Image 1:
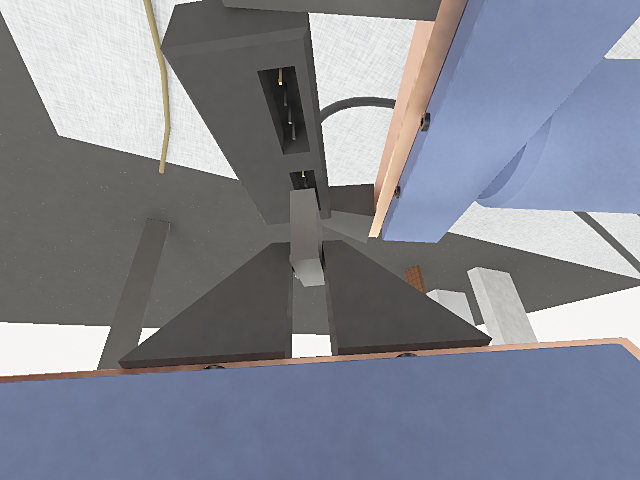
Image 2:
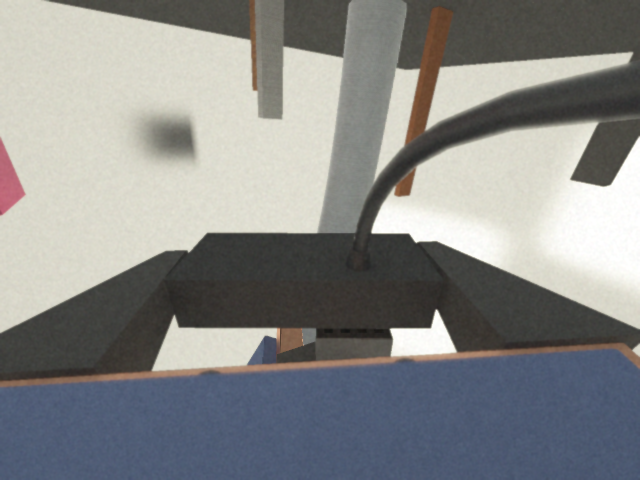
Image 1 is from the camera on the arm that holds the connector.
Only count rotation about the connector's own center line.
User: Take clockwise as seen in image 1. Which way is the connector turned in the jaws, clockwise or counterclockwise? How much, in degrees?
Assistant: counterclockwise, 7 degrees
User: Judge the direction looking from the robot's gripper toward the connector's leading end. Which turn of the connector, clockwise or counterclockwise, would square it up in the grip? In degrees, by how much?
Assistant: clockwise, 7 degrees
